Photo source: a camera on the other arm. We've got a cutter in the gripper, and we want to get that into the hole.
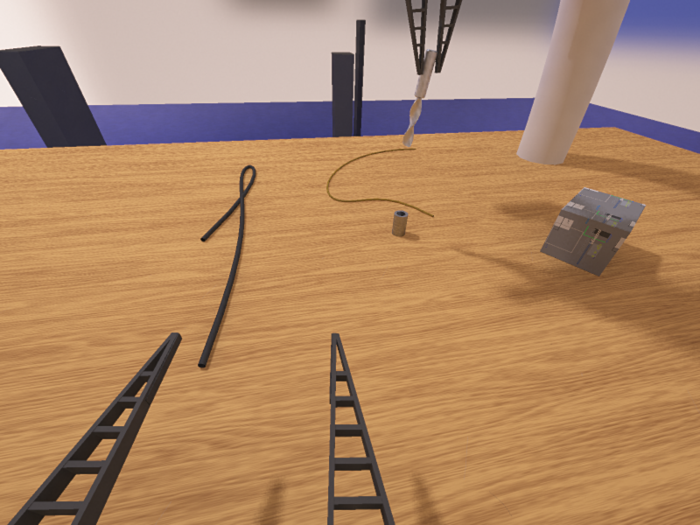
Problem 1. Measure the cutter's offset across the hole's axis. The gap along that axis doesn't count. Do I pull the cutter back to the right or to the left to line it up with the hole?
right
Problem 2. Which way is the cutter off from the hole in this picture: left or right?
left
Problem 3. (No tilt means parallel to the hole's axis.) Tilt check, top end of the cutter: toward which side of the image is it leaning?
Right
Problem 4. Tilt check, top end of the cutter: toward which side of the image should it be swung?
Left
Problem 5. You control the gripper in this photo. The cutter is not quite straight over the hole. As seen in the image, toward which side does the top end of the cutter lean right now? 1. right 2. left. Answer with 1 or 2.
1
